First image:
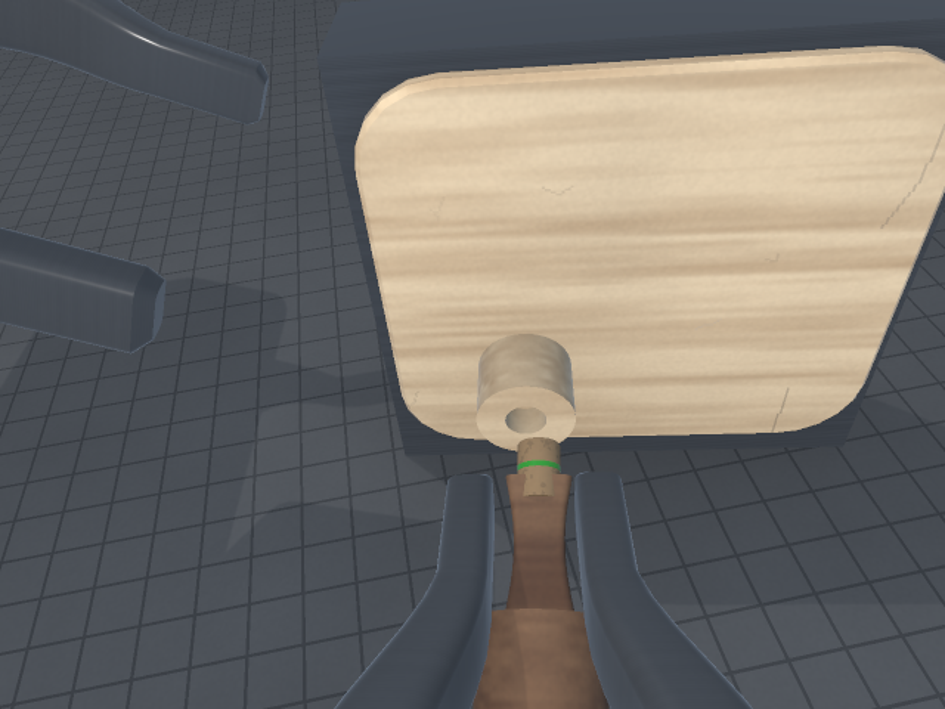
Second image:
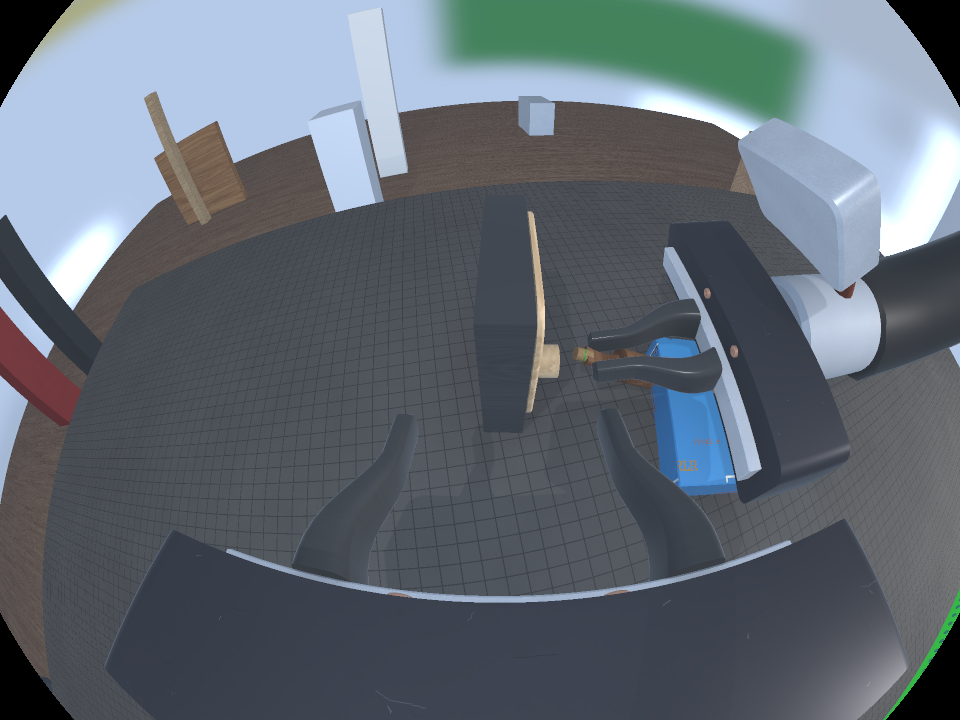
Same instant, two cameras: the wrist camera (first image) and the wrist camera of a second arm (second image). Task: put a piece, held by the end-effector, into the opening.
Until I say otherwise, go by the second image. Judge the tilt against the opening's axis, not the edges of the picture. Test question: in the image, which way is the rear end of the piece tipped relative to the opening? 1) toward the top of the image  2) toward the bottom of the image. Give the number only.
2
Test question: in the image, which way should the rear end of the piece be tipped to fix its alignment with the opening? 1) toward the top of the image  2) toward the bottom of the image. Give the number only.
1
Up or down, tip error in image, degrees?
Up 12°
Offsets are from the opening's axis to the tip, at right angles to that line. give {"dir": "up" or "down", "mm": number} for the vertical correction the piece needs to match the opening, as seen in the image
{"dir": "down", "mm": 3.8}
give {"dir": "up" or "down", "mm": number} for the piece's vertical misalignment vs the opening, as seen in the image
{"dir": "up", "mm": 3.8}
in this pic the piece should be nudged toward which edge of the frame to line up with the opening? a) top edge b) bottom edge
b
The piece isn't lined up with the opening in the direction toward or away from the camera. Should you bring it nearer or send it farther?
Farther
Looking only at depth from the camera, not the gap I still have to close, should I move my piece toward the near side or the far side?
Toward the far side.
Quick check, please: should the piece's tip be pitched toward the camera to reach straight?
No
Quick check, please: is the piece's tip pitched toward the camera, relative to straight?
Yes
